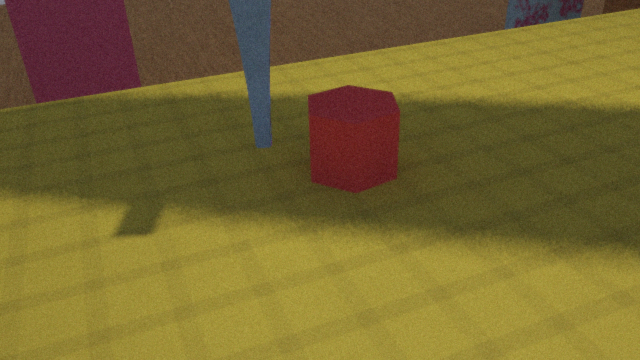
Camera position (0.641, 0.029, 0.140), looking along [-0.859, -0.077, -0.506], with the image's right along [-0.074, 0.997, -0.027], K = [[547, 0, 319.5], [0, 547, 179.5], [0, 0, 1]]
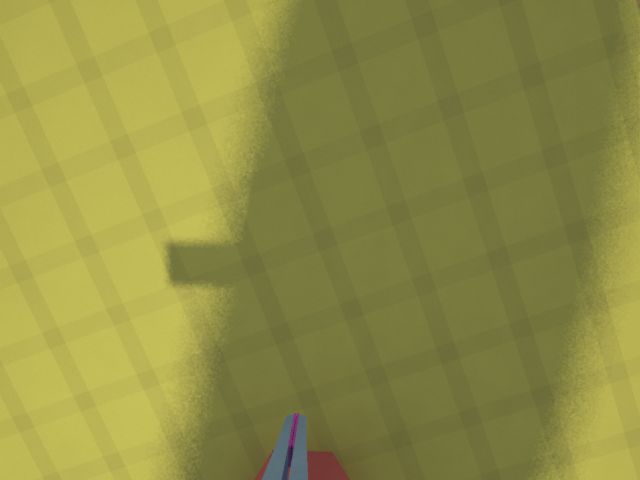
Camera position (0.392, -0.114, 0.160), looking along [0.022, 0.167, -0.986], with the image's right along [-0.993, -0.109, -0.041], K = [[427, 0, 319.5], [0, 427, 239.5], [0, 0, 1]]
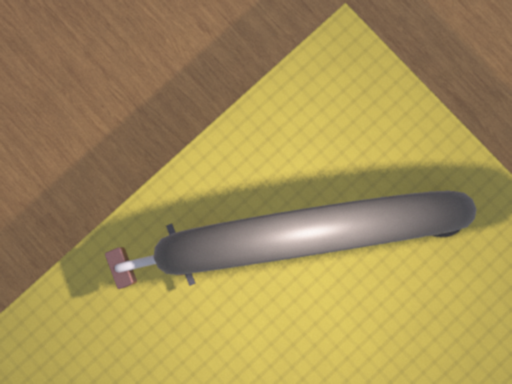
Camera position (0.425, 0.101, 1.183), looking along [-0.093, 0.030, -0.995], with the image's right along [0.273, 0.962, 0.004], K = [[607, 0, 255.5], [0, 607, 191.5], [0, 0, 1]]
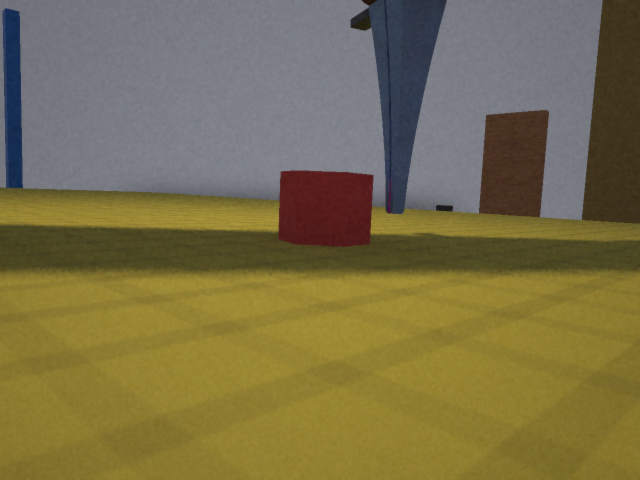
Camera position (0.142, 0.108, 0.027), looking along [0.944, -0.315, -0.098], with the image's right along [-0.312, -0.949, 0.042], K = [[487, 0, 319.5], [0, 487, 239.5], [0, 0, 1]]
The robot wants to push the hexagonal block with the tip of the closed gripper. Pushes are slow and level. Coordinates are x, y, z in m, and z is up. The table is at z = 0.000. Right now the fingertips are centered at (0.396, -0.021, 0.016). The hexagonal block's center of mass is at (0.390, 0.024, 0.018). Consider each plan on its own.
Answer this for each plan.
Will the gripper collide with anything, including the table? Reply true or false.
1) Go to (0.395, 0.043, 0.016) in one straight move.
true
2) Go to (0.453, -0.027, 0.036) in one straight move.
false
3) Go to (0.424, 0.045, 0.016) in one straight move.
true
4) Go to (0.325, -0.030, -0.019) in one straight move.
true
